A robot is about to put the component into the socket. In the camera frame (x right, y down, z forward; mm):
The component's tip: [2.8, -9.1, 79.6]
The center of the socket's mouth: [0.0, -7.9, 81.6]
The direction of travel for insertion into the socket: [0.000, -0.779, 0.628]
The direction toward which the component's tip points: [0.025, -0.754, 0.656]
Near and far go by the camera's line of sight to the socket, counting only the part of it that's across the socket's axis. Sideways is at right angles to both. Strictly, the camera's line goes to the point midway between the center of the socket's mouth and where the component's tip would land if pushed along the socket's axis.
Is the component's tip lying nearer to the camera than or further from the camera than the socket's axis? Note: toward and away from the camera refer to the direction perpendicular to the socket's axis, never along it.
nearer
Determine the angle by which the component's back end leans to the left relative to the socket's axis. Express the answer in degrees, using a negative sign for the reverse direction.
+1.4
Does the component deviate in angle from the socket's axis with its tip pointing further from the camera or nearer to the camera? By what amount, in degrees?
2.2 degrees further
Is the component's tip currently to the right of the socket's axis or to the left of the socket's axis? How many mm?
3 mm right
